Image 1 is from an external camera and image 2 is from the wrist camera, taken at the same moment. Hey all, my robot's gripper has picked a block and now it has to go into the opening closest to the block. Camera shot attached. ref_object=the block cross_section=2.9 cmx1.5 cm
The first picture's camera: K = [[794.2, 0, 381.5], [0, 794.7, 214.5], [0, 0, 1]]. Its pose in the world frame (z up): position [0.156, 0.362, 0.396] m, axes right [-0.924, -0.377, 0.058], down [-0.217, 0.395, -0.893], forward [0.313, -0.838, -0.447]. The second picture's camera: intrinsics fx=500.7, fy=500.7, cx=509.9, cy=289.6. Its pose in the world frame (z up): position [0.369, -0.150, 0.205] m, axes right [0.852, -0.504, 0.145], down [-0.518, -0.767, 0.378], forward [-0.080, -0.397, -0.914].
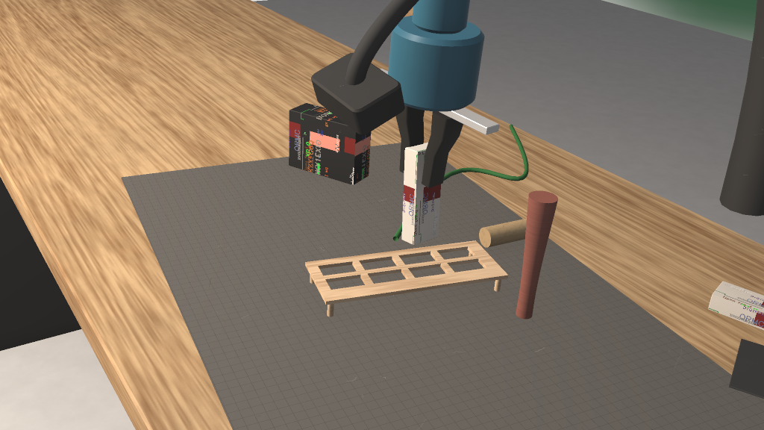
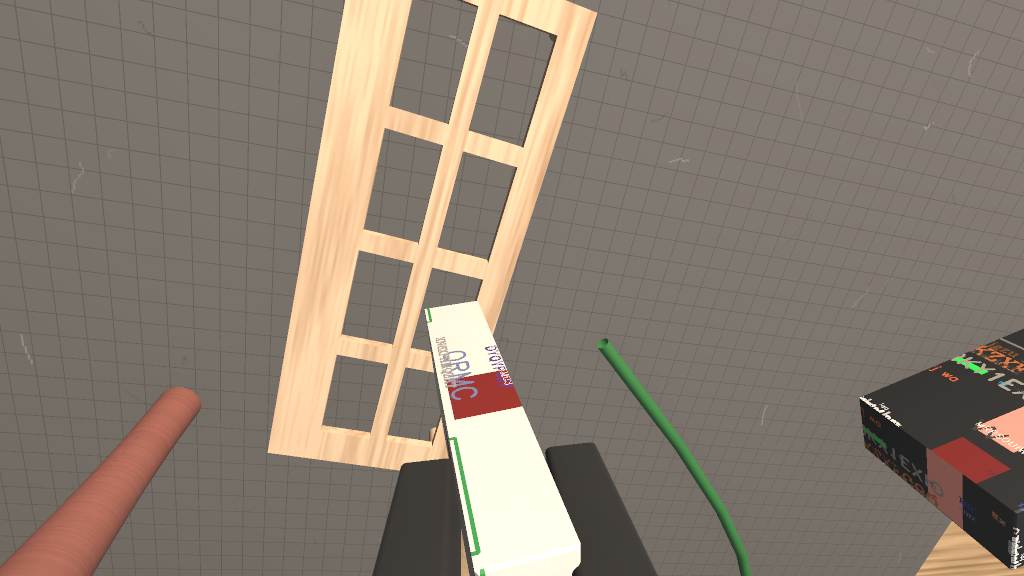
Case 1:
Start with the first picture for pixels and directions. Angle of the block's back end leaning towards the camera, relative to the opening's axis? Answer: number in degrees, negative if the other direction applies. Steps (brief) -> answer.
If it were straight, the block would be seen about 62° from end-on
It's seen about 67° from end-on
Its back end leans 67 - 62 = 5° further from the camera, so its leading end points nearer to the camera
So: -5
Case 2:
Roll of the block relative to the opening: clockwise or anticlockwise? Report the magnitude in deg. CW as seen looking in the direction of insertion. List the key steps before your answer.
Across its leading end, its midline runs from (408, 242) to (431, 234)
Matched to the opening, that would run from (404, 240) to (435, 236)
So it's rolled about 21° anticlockwise
So: Anticlockwise, 21 degrees
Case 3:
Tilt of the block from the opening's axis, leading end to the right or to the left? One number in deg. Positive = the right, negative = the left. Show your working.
Leading end at (420, 238)
50 mm back along its center line: (422, 183)
If it were straight, that would be at (424, 185)
The difference has a component of 2.5 px to the left
At about 1.2 px/mm, that's 2.5 / 1.2 = 2.1 mm
Its back end leans asin(2.1 / 50) = 2° that way, so its leading end points to the right
So: +2
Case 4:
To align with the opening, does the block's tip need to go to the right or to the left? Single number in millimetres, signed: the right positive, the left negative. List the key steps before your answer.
Leading end at (420, 238), opening at (418, 257)
Gap along the axis ≈ 17.1 mm
Pushed straight in, it lands at (418, 255)
Its miss has a component of 0.0 px to the right
Scale that way ≈ 1.16 px/mm
Offset = 0.0 / 1.16 = 0.0 mm
So: 0.0
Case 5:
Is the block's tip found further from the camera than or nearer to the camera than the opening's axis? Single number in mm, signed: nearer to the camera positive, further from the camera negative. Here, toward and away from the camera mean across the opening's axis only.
-3.5
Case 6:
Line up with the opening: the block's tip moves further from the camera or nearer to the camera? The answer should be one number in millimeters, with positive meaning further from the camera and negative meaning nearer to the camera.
-3.5
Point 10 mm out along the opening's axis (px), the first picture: (419, 247)
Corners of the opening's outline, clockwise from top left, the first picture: (398, 255), (430, 251), (438, 260), (405, 264)
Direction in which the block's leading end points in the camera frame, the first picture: [-0.02, 0.93, 0.37]
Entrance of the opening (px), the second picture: (445, 316)
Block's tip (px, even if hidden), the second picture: (456, 348)
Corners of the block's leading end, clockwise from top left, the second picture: (426, 309), (475, 301), (484, 383), (438, 392)
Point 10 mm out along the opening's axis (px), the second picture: (446, 330)
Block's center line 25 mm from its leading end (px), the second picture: (470, 398)
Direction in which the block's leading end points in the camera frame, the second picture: [-0.23, -0.40, 0.89]
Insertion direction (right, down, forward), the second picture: [-0.14, -0.38, 0.91]
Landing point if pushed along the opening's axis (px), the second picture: (454, 322)
